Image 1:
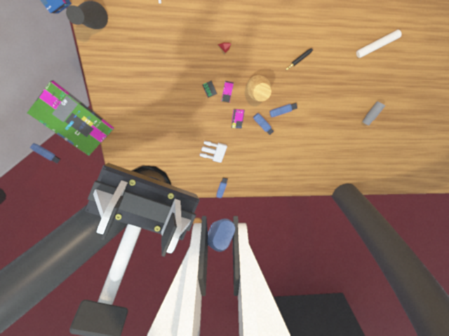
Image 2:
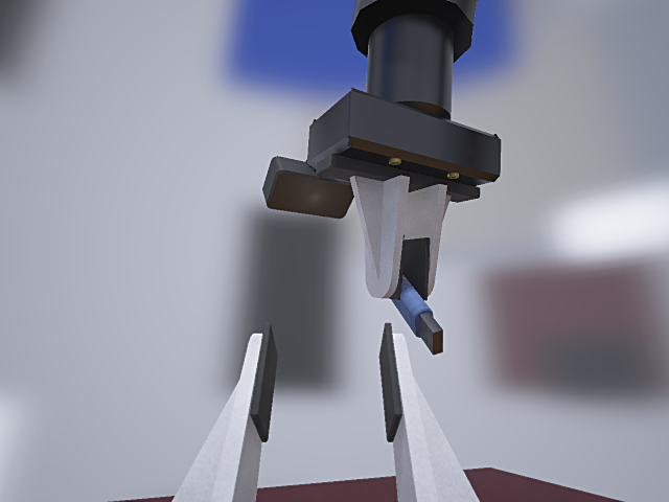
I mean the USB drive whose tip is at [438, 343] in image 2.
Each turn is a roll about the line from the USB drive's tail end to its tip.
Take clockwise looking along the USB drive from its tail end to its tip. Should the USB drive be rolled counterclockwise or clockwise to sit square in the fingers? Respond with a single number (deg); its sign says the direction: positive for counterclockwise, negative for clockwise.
25
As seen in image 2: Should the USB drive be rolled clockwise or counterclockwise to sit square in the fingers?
clockwise
